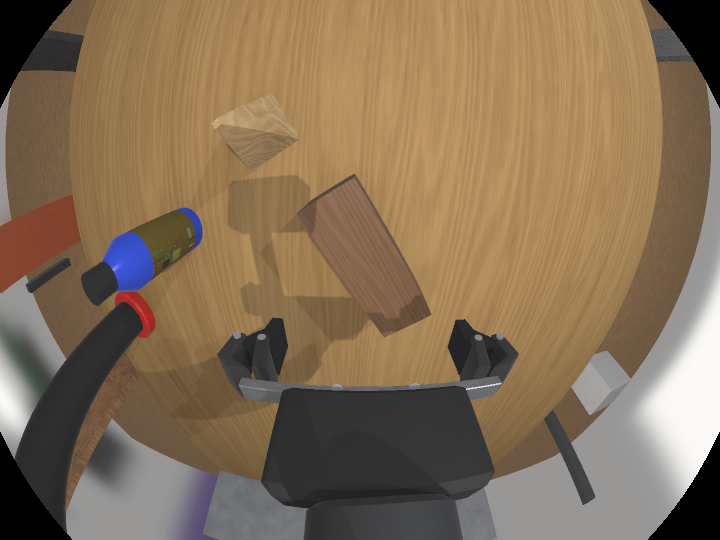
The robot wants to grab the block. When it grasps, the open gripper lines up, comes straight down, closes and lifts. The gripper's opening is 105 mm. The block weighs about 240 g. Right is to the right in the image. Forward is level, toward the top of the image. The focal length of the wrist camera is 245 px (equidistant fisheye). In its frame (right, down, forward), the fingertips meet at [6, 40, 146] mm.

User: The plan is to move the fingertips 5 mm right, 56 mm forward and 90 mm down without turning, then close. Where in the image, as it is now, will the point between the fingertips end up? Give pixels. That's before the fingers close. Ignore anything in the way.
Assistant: [372, 211]

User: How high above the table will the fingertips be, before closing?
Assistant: 32 mm

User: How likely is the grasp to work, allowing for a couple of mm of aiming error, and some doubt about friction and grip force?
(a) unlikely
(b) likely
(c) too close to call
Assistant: a

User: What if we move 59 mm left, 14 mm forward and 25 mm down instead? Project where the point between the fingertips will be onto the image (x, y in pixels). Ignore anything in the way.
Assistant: [282, 294]

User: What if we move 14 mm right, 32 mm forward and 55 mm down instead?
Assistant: [386, 252]

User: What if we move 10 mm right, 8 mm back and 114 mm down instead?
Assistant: [374, 267]

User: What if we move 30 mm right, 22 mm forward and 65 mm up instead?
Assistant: [459, 399]
